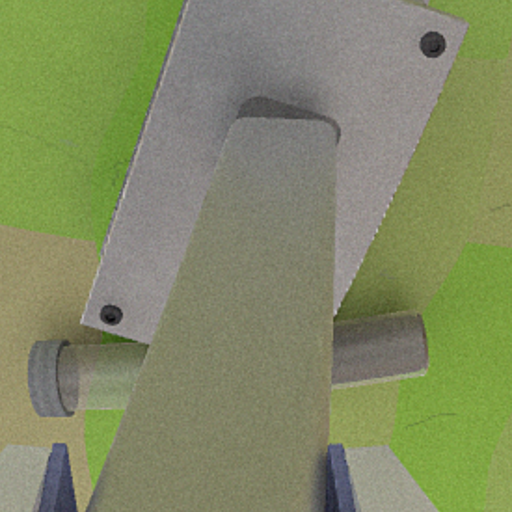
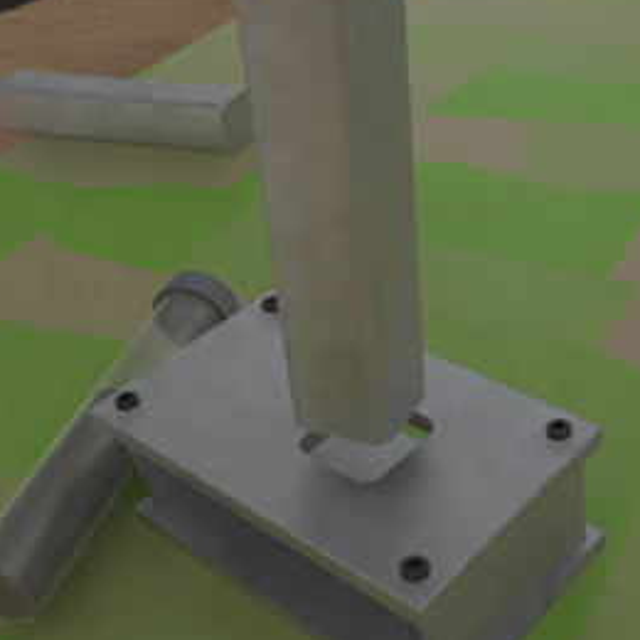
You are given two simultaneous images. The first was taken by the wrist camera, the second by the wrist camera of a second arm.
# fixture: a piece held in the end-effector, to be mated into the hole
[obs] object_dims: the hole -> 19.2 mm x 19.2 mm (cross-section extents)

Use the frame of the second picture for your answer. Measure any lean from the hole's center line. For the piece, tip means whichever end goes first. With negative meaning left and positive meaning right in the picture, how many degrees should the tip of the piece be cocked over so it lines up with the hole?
5.8°
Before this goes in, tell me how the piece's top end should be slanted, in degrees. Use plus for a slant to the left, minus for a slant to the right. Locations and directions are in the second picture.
+5.8°
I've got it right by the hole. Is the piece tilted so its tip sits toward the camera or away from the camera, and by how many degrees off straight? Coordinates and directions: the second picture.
Tip toward the camera, 4.6°
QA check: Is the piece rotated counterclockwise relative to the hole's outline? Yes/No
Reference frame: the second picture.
Yes
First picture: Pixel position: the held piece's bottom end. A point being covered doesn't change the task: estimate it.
[281, 167]
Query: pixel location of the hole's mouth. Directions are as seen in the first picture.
[278, 153]
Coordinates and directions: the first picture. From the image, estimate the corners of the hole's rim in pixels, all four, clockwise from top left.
[246, 91], [346, 122], [308, 210], [212, 182]
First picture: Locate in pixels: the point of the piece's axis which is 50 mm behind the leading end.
[251, 334]
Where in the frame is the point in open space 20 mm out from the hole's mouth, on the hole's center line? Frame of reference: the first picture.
[285, 206]
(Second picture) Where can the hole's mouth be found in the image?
[366, 434]
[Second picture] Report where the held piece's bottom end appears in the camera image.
[361, 409]
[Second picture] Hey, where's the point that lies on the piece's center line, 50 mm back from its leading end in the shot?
[334, 125]
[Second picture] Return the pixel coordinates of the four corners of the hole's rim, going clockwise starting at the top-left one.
[290, 445], [364, 387], [442, 424], [368, 487]
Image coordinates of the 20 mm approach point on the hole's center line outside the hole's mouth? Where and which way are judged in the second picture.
[346, 344]
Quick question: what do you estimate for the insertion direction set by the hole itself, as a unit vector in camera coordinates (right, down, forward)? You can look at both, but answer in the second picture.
[0.10, 0.76, 0.65]
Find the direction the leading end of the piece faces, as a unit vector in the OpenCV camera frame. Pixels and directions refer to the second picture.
[0.02, 0.82, 0.57]
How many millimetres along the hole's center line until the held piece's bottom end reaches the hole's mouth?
6.1 mm
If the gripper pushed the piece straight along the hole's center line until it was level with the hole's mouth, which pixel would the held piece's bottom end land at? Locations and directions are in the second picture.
[367, 435]
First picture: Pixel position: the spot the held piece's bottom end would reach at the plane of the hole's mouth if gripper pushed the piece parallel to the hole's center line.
[279, 152]
